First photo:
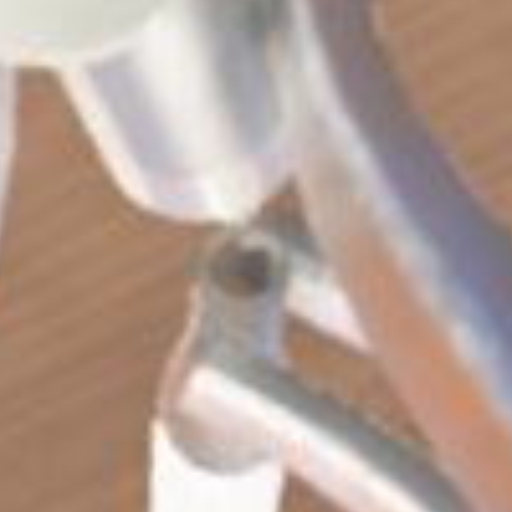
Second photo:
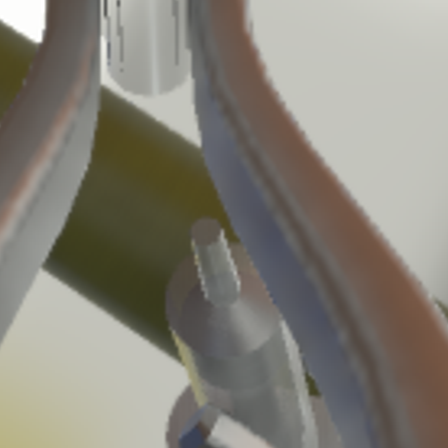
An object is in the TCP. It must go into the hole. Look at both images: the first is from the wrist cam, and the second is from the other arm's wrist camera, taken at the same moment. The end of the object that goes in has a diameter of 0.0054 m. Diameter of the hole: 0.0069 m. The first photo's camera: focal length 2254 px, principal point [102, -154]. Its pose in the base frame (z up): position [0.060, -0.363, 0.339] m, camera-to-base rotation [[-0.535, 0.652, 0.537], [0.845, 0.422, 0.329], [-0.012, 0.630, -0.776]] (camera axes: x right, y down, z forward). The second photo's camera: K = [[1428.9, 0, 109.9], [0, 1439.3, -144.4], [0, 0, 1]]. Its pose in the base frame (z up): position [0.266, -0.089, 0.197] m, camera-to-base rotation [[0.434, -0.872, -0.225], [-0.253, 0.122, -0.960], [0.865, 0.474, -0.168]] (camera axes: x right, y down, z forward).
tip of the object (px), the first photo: [237, 200]
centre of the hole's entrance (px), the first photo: [243, 268]
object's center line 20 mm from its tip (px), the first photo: [202, 118]
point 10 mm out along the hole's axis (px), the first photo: [247, 230]
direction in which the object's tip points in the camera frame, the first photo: [0.19, 0.48, 0.86]
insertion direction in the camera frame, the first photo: [0.00, 0.54, 0.84]
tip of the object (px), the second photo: [205, 231]
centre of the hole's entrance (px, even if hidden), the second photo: [149, 64]
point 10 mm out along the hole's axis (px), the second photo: [151, 120]
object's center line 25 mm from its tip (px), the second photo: [230, 316]
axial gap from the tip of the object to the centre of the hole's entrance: 32 mm
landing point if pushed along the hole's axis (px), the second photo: [204, 68]
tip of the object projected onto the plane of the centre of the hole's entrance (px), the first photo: [222, 326]
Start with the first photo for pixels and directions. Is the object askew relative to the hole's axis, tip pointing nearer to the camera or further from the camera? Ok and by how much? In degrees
5° further
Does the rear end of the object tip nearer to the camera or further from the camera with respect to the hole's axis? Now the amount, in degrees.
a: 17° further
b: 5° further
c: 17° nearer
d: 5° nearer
d
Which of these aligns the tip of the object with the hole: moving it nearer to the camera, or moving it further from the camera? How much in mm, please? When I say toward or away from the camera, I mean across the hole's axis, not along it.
7 mm further
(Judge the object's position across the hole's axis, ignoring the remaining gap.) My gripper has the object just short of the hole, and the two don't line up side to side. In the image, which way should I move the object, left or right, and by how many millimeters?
Right, 1 mm
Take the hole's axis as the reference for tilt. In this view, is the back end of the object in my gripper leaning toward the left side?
Yes
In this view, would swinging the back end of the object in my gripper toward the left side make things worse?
Yes
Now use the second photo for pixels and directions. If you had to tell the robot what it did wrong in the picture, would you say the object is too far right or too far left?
I'd say it's too far right.
